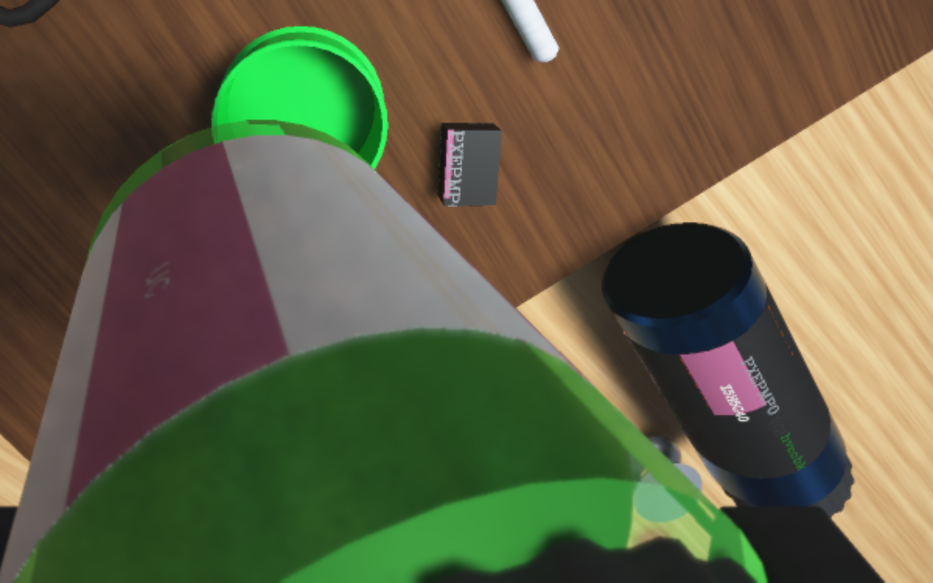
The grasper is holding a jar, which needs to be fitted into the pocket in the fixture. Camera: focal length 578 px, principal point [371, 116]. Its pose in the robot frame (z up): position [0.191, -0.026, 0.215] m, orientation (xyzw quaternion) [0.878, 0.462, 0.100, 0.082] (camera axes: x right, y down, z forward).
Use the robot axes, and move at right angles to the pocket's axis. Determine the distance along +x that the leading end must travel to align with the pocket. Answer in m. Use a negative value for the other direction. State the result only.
0.0046
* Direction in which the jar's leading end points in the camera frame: [-0.32, -0.24, 0.92]
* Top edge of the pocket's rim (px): [298, 45]
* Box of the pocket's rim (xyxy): [217, 46, 381, 204]
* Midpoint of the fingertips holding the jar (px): [371, 538]
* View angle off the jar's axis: 28.8°
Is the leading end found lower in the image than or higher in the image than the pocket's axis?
Higher
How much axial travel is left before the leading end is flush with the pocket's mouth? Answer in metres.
Can't tell exactly from nearly end-on: probably 0.0830 to 0.1040 m. A side view would help.
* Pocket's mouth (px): [300, 127]
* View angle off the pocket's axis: 14.9°
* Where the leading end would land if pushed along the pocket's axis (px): [282, 124]
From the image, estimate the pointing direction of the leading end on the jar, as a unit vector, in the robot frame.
[-0.14, -0.18, -0.97]
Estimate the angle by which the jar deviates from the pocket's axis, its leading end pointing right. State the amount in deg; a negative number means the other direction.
-13.2
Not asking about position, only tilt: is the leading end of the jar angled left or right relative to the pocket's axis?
Left
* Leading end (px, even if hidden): [254, 261]
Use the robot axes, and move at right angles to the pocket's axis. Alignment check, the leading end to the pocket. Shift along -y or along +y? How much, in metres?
0.0044 m +y
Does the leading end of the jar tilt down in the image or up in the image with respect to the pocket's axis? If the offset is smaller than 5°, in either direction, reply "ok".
ok
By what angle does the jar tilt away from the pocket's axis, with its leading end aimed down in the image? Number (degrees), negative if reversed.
-0.8
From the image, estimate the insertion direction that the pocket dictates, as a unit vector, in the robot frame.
[0.00, 0.00, -1.00]
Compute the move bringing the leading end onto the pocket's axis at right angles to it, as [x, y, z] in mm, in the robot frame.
[4.6, 4.4, 0.0]
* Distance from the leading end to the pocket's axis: 0.0063 m
